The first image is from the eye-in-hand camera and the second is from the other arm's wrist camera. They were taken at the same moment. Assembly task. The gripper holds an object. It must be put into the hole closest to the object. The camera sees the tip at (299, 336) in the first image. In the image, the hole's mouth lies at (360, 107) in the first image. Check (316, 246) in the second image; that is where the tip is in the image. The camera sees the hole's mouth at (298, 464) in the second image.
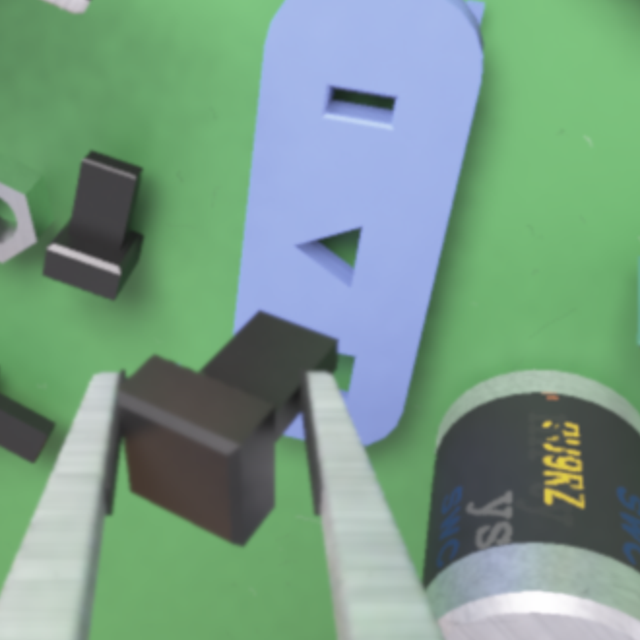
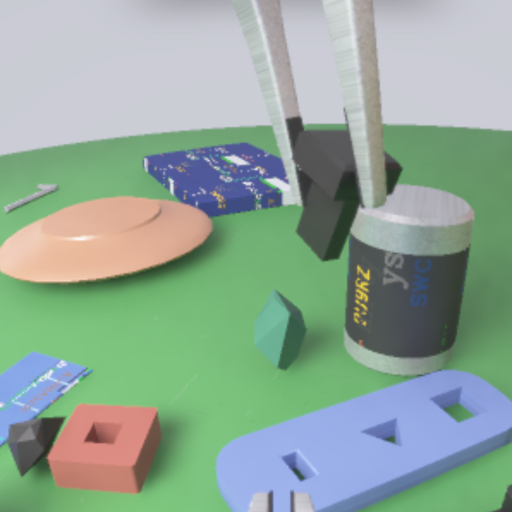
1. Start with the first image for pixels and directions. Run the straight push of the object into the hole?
Not yet. Tilt the object's back end 18° right and 9° to the near side, pivoting on its tip. Roll it 5° clockwise, as seen from its back end. Shift the object 2.0 mm left and 4.6 mm to the near side. Then push it straight in.
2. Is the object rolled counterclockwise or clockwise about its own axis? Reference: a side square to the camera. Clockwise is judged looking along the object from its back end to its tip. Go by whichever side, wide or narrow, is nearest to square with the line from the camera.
counterclockwise
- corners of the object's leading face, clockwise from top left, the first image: (260, 307), (340, 337), (339, 366), (261, 336)
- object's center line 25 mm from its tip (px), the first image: (189, 459)
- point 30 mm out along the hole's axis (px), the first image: (335, 181)
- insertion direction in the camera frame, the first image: [0.25, -0.52, 0.82]
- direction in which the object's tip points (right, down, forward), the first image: [0.56, -0.51, 0.66]
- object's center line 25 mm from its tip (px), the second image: (349, 156)
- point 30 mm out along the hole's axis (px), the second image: (300, 378)
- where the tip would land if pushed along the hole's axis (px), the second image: (311, 456)
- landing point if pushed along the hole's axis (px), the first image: (363, 133)
